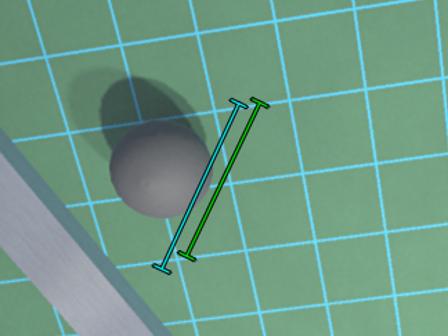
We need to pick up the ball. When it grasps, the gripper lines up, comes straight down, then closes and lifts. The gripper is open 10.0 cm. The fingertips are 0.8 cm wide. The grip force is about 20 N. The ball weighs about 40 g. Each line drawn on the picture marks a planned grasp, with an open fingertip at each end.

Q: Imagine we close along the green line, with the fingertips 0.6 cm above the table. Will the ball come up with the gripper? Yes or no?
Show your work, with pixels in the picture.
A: Open fingertips: [186, 256] and [259, 102]
Way in: clear.
The fingers overlap it by 2.6 cm from their tips.
They meet a corner or a slope.
That's too steep for friction to hold.
Answer: No
